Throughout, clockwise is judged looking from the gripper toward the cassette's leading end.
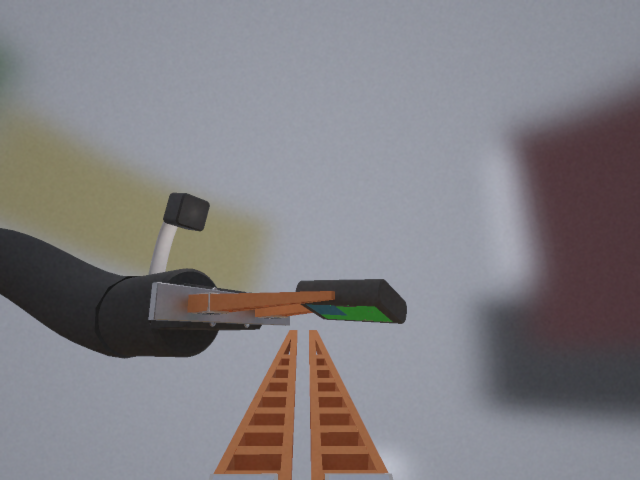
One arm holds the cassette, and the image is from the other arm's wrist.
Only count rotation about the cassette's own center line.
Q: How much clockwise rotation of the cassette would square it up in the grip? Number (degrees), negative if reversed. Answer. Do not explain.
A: 16.7
